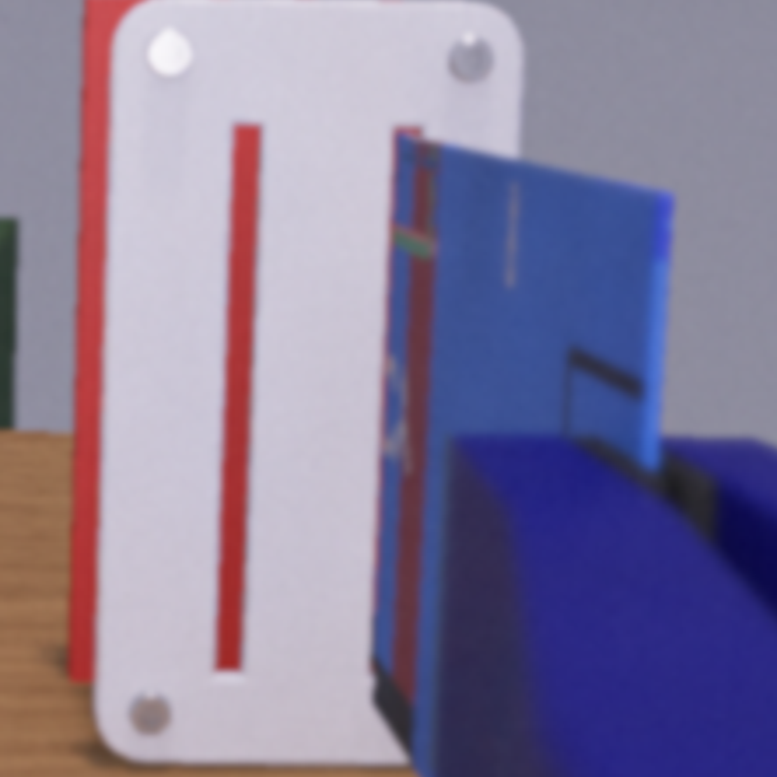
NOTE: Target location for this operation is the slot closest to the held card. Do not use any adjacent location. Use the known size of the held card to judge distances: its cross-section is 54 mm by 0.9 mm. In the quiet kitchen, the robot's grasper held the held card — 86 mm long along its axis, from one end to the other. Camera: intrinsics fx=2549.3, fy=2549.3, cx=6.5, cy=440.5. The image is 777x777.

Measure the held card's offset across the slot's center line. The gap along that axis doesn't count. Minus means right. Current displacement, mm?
4 mm
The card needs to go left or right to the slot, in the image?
Right
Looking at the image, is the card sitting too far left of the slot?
Yes
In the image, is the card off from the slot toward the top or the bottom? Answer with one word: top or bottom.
top
